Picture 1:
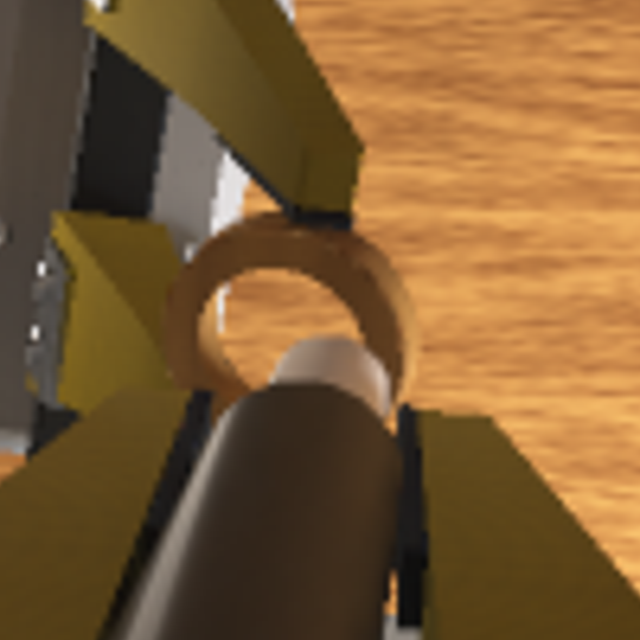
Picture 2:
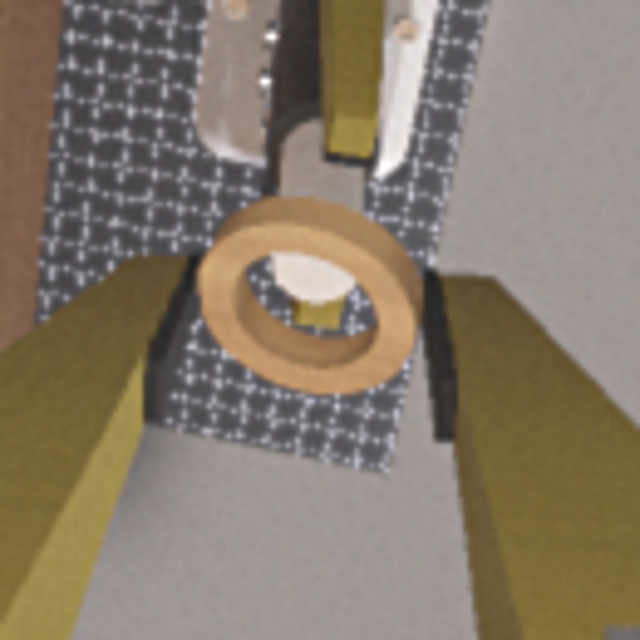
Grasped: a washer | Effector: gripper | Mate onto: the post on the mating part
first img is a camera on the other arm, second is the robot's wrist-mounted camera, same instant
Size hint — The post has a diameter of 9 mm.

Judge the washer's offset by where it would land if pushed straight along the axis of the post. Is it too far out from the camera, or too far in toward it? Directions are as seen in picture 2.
Too far in toward the camera, 4.7 mm.
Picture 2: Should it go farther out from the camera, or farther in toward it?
Farther out from the camera, 4.7 mm.
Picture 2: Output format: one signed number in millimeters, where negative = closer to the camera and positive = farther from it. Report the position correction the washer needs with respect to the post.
4.7
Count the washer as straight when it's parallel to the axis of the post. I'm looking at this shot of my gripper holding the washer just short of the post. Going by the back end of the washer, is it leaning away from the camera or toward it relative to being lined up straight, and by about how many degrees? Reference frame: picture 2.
Away from the camera, 9.8°
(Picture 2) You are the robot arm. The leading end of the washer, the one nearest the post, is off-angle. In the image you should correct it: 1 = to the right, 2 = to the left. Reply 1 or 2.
2
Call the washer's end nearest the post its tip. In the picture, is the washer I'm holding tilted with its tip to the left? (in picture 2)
No
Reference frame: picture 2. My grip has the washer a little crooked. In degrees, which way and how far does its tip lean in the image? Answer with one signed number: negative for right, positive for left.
-13.6°
